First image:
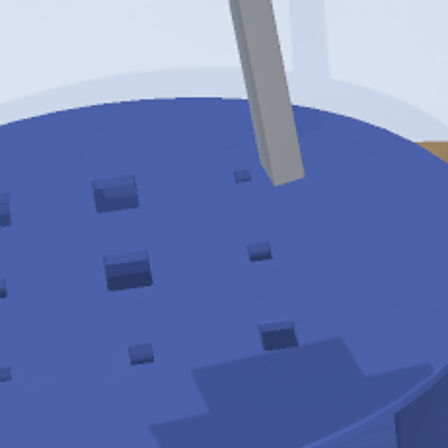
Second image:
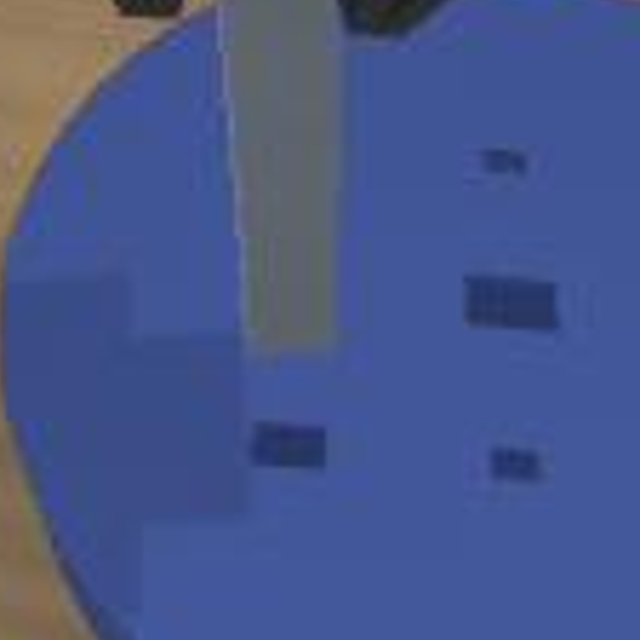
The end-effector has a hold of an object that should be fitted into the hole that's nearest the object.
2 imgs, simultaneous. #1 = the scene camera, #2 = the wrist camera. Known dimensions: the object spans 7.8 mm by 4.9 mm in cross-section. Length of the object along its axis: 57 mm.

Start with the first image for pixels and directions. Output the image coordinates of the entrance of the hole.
(278, 334)
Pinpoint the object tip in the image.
(282, 169)
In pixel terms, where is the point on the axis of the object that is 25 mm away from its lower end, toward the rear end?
(254, 26)
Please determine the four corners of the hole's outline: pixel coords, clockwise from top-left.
(258, 322), (291, 318), (298, 345), (265, 350)
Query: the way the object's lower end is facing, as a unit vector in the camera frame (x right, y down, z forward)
[0.14, 0.86, 0.49]
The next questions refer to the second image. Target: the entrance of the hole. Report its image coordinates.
(288, 444)
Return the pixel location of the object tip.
(289, 331)
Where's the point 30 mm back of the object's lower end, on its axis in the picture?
(280, 88)
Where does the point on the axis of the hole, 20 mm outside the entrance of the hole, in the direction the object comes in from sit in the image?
(292, 351)
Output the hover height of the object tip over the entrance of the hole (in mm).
28.9 mm
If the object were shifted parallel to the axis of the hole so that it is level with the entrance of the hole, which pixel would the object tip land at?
(285, 471)
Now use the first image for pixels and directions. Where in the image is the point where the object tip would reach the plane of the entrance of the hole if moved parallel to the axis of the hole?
(299, 331)
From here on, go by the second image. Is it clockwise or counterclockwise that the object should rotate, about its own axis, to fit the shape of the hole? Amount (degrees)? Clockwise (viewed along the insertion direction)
clockwise, 9 deg
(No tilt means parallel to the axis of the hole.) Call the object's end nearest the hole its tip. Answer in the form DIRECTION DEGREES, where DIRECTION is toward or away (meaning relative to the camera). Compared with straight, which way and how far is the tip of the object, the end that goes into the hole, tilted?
toward 5
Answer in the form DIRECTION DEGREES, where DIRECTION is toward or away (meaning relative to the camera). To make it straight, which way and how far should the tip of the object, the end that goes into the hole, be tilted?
away 5
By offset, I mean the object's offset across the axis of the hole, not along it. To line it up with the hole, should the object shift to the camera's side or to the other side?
the other side
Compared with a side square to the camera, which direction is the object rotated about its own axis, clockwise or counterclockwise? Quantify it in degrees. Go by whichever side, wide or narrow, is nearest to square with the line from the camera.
counterclockwise, 6 deg
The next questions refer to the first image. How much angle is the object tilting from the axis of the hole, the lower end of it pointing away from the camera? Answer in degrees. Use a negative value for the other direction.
2
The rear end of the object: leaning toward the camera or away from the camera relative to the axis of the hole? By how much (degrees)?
toward, 2 deg
